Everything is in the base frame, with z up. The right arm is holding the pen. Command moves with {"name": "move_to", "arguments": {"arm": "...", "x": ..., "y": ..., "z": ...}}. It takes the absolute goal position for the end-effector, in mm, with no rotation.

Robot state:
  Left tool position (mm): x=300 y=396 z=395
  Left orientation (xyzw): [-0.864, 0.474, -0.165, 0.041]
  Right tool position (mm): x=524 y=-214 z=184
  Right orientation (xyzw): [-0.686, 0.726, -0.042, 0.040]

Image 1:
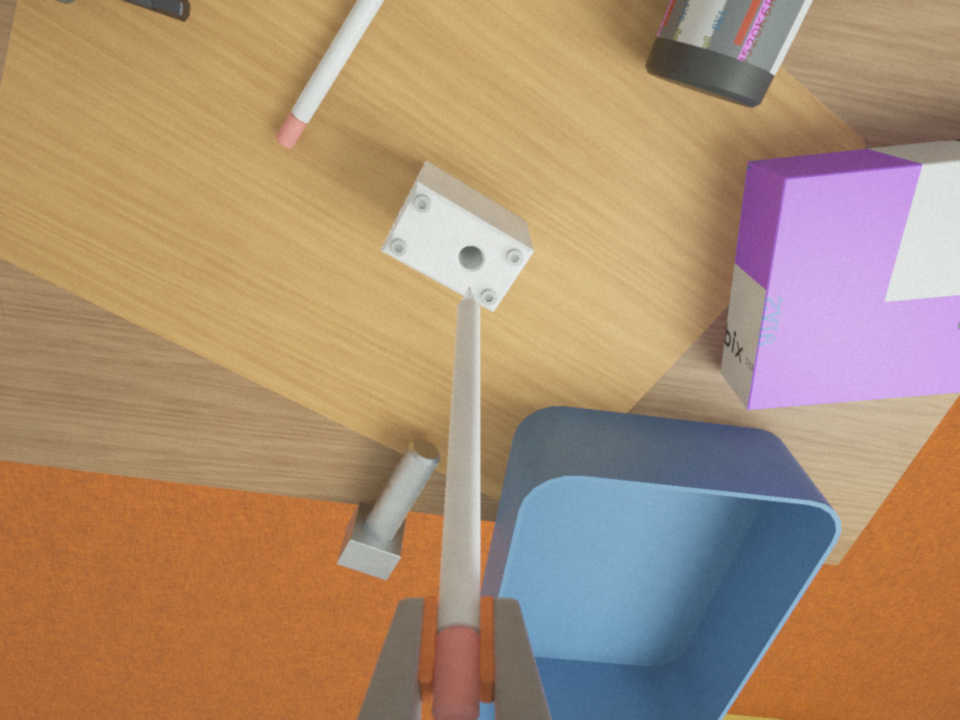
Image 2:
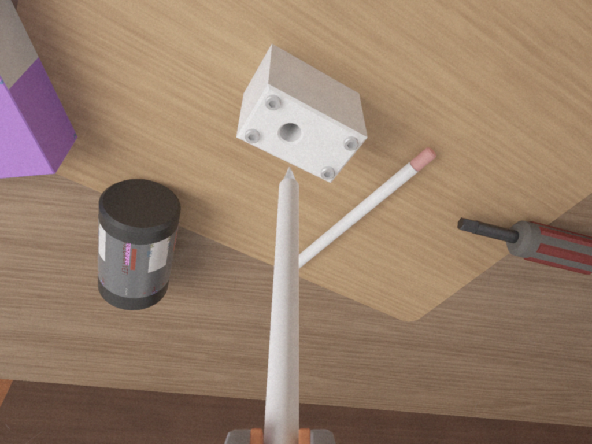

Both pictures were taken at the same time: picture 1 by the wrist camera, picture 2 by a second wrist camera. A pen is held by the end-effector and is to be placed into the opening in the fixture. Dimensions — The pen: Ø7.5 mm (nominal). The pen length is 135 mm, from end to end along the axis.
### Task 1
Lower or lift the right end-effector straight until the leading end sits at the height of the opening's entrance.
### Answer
{"name": "move_to", "arguments": {"arm": "right", "x": 524, "y": -214, "z": 157}}

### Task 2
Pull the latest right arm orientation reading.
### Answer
[-0.686, 0.726, -0.042, 0.040]
